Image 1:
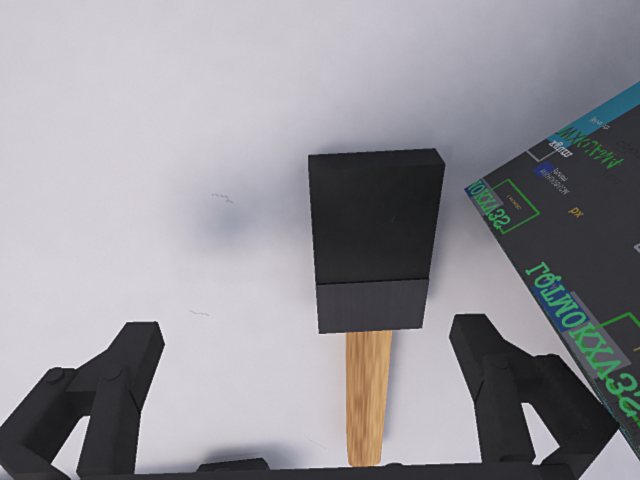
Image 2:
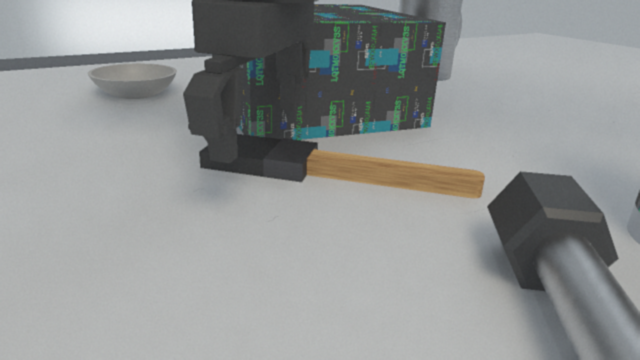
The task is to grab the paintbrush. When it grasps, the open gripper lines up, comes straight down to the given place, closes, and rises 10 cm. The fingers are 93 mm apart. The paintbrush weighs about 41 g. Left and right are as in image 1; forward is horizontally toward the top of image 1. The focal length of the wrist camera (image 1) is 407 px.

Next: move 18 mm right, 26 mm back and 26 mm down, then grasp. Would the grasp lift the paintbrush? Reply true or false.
true
